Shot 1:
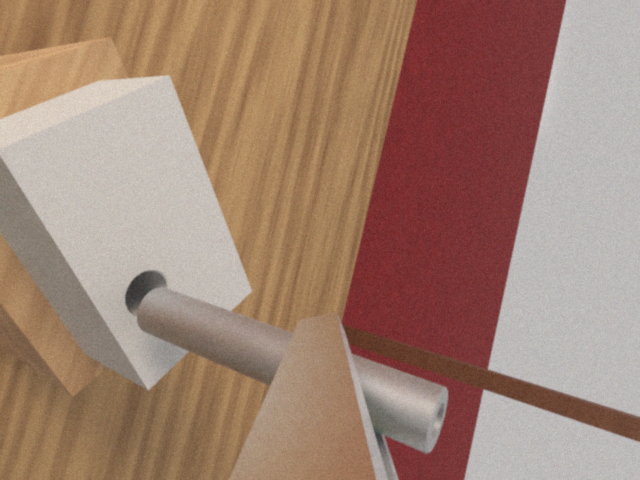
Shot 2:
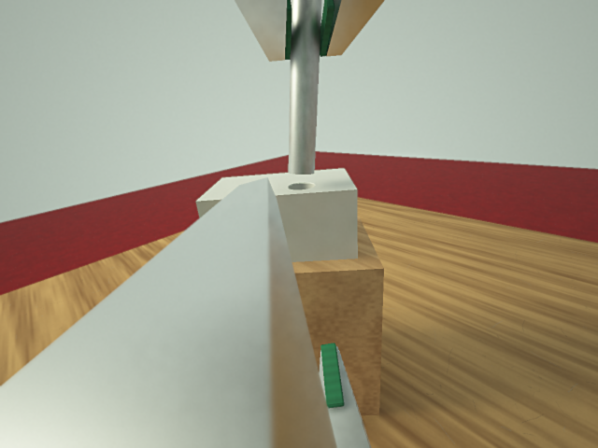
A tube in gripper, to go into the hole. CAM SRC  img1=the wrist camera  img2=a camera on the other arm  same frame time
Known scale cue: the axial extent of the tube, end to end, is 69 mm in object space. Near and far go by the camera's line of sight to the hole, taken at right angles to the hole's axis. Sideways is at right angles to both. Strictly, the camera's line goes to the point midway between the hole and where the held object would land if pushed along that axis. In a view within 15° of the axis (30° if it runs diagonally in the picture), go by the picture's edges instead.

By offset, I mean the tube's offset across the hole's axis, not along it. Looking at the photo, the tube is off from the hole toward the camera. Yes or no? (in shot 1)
Yes
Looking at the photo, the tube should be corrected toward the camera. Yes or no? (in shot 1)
No
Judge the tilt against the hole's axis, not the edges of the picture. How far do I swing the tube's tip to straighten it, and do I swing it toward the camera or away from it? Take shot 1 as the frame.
7°, away from the camera
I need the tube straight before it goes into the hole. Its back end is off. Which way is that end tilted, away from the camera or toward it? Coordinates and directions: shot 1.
Away from the camera.
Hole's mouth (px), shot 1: [148, 294]
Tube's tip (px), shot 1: [156, 310]
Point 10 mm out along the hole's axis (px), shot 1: [173, 304]
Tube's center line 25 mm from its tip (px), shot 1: [237, 341]
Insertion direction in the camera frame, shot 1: [-0.80, -0.16, 0.57]
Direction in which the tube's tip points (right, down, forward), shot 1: [-0.86, -0.20, 0.47]
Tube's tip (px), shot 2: [301, 172]
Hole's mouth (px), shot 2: [301, 185]
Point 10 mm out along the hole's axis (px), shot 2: [299, 164]
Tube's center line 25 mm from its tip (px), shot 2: [303, 112]
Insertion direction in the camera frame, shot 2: [0.09, 0.93, 0.36]
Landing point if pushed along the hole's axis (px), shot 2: [302, 187]
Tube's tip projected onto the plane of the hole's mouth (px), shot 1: [140, 303]
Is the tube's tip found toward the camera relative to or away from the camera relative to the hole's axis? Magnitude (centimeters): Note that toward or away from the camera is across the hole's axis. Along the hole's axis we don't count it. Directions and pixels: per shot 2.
0.29 cm toward
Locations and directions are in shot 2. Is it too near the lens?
Yes
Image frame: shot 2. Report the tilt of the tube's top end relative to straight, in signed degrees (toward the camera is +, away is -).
-4°
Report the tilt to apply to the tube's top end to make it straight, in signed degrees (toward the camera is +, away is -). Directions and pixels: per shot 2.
+4°
